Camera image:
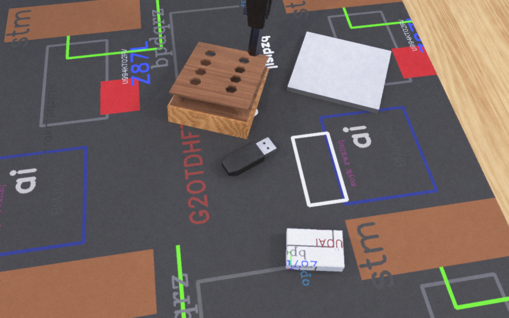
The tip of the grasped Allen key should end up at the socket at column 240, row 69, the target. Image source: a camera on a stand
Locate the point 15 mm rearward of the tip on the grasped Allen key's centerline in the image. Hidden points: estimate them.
[256, 37]
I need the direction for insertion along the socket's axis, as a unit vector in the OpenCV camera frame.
[-0.07, 0.67, 0.74]
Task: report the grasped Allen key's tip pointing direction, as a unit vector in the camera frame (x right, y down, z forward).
[-0.16, 0.75, 0.64]
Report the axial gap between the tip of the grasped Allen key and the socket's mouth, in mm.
7.8
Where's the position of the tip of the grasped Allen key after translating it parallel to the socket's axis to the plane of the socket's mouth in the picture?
[252, 61]
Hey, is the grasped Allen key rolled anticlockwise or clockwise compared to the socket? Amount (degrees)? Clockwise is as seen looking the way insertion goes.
Can't tell exactly from this view: probably between 16° clockwise and 16° anticlockwise. A closer look or another angle would help.
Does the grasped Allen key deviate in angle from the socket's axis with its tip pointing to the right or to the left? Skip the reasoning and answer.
left
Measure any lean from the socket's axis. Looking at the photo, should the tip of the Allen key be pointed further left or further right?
It should be pointed further right.
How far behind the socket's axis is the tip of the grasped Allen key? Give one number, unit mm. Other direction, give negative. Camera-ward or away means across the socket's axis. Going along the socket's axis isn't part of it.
11.4
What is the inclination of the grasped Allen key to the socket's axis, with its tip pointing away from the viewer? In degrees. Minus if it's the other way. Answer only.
-8
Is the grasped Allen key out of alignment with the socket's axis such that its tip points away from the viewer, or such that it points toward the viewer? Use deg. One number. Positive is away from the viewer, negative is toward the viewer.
-8
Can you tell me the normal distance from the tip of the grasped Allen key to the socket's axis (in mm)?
15.1
